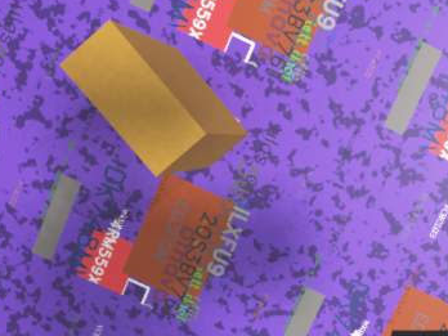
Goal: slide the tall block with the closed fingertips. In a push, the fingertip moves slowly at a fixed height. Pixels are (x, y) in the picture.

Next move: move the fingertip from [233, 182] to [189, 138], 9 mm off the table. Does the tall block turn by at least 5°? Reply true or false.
true
